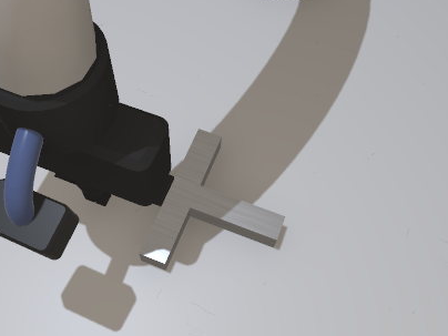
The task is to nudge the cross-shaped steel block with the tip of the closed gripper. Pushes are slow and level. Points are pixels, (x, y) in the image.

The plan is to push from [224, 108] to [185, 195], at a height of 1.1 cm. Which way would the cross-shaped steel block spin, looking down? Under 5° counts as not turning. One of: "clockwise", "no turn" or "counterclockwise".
no turn
